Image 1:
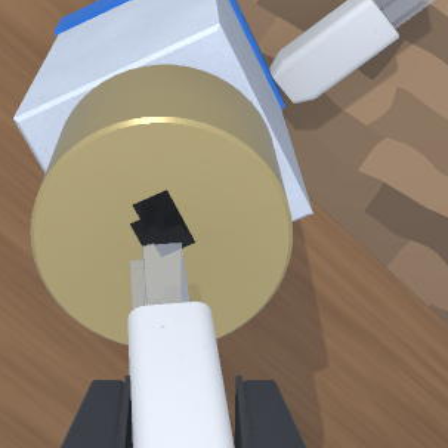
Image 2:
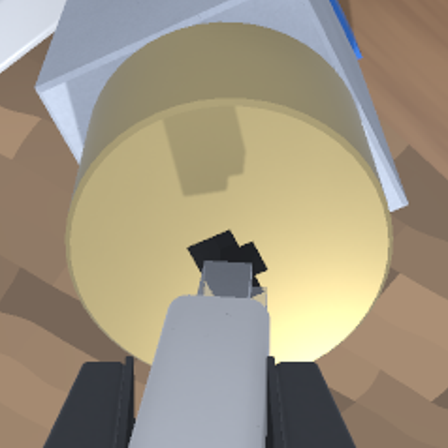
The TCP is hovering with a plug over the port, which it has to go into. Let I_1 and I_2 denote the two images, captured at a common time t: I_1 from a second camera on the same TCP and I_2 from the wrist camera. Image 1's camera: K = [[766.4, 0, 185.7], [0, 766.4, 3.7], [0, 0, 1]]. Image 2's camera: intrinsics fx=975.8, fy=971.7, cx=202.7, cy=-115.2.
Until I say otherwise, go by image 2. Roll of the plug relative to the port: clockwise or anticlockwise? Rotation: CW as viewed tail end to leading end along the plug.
Clockwise

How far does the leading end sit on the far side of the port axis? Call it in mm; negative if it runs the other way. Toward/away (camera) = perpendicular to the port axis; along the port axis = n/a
-2.5

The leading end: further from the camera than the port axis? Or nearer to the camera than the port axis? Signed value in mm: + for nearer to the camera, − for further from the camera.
2.5

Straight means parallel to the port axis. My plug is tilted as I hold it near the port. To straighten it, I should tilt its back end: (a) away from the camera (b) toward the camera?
a

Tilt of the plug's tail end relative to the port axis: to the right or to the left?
Left
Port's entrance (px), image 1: (164,223)
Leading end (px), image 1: (162,268)
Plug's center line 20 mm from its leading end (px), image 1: (172,367)
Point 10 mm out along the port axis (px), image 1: (162,254)
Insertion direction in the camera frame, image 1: [0.00, -0.26, 0.97]
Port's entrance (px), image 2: (225,270)
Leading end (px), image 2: (228,301)
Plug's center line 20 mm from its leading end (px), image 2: (214,382)
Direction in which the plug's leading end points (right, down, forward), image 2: [0.11, -0.06, 0.99]
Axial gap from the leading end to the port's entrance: 10.3 mm
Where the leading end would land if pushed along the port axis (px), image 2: (226,255)
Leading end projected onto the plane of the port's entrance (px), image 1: (163,235)

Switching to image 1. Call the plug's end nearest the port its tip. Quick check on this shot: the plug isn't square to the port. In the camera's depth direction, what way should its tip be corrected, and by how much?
Away from the camera, 11°
